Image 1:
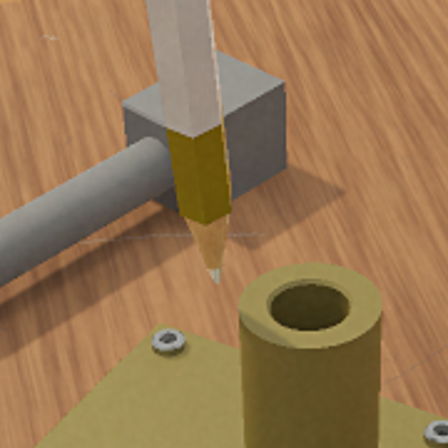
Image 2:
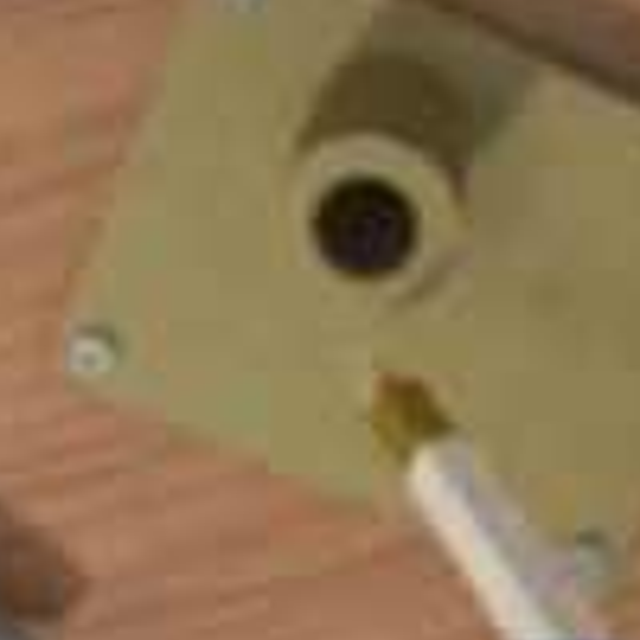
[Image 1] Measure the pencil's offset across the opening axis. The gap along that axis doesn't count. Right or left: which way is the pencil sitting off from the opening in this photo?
left
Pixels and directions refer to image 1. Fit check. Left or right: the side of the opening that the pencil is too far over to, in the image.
Left
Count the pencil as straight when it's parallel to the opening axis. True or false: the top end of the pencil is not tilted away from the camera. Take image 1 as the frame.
True
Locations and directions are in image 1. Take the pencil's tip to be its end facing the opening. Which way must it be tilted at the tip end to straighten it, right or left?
left
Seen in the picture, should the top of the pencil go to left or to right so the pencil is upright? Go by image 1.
right
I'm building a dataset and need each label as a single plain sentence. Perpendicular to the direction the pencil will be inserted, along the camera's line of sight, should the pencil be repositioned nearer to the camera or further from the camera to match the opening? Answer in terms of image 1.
It should be repositioned nearer to the camera.
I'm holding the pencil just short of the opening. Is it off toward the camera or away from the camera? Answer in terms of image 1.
It's off away from the camera.
